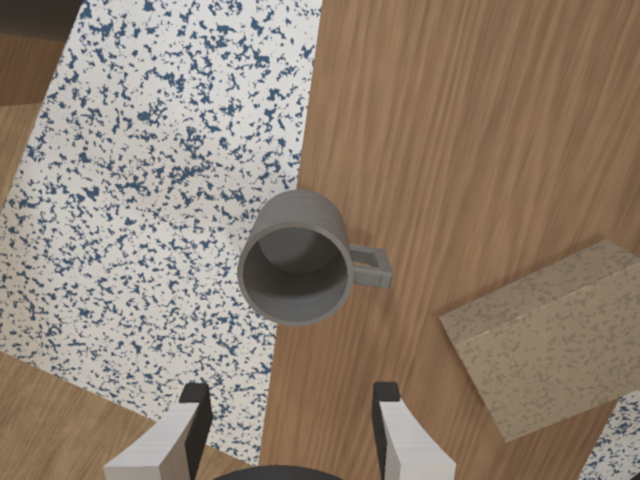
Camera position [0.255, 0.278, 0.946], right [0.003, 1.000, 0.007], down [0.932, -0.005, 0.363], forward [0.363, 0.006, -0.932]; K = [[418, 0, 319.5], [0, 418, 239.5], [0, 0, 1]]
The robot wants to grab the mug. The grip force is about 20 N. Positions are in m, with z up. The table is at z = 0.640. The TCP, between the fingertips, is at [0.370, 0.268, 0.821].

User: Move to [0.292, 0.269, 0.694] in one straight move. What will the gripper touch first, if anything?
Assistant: Nothing

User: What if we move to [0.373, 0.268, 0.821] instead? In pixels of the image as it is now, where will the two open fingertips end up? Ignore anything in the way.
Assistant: [212, 408] and [371, 406]

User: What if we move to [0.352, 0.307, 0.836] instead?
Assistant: [311, 392] and [494, 391]

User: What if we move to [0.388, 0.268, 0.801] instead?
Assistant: [225, 403] and [364, 402]

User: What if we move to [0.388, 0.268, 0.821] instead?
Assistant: [215, 438] and [370, 437]

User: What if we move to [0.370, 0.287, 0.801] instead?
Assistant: [266, 369] and [410, 368]

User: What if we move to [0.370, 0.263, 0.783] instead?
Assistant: [220, 342] and [351, 341]

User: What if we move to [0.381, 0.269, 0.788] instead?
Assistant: [232, 370] and [364, 369]

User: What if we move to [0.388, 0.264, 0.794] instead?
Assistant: [219, 391] and [353, 390]
